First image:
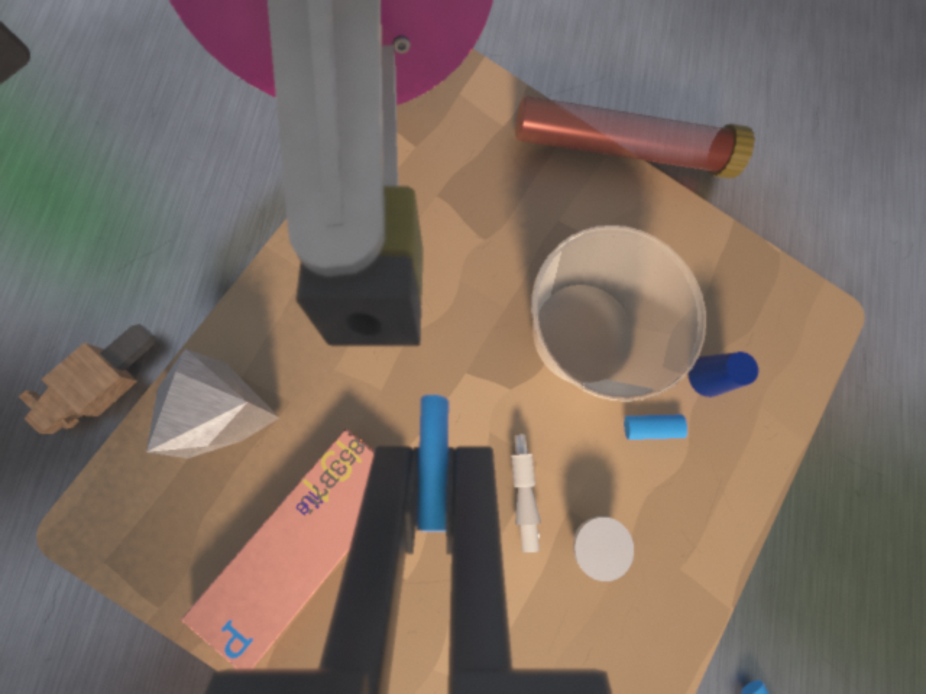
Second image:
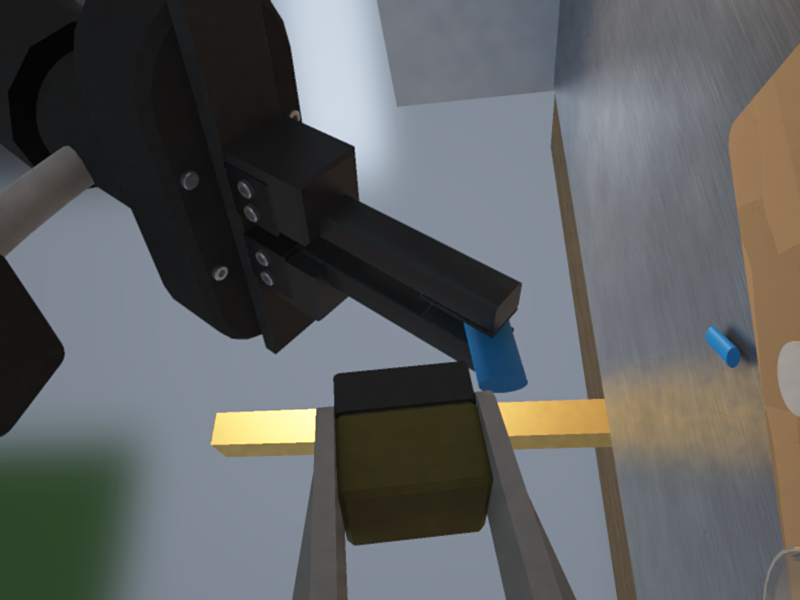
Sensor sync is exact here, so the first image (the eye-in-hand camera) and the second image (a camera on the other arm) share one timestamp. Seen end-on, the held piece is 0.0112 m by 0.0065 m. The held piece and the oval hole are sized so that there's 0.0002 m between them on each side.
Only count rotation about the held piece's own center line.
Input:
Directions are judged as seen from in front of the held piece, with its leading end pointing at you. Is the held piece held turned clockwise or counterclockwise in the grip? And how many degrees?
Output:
Clockwise, 6 degrees
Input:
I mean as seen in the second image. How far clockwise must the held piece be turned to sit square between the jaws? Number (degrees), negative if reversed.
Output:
-6
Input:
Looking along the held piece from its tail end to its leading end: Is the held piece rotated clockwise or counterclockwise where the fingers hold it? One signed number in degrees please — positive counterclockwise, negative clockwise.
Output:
+6
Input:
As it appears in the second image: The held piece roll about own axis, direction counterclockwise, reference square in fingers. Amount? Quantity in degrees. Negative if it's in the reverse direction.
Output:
-6
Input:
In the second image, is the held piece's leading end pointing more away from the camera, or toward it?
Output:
Toward
